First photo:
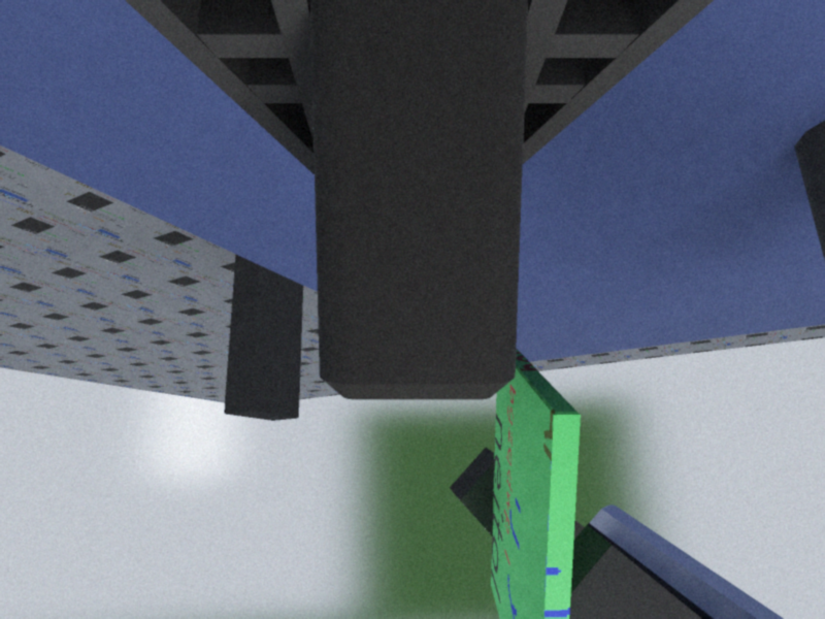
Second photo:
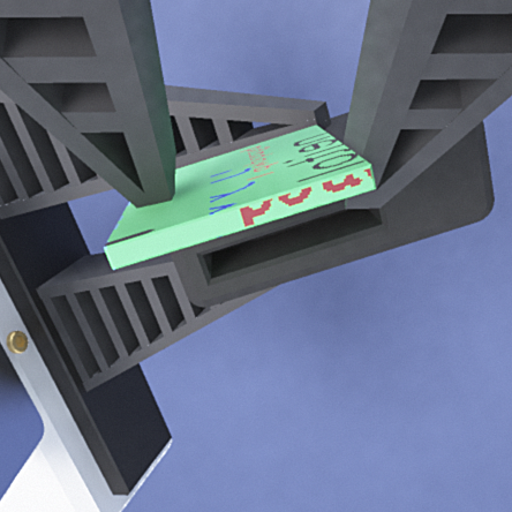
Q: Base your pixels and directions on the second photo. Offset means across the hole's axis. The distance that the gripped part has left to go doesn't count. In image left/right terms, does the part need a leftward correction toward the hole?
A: No
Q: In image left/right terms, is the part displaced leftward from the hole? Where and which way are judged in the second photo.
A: Yes
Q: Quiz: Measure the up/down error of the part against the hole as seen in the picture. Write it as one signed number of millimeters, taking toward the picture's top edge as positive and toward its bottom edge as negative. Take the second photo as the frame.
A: +11.1 mm
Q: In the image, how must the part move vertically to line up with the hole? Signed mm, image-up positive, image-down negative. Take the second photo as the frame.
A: -11.1 mm
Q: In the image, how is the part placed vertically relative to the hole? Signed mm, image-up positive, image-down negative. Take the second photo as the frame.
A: +11.1 mm
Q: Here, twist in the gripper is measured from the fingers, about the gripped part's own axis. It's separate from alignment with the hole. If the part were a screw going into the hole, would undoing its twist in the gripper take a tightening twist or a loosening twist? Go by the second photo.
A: It would take a tightening twist of 16 degrees.
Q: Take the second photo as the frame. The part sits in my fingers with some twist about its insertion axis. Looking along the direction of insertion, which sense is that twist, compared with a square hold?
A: Counterclockwise
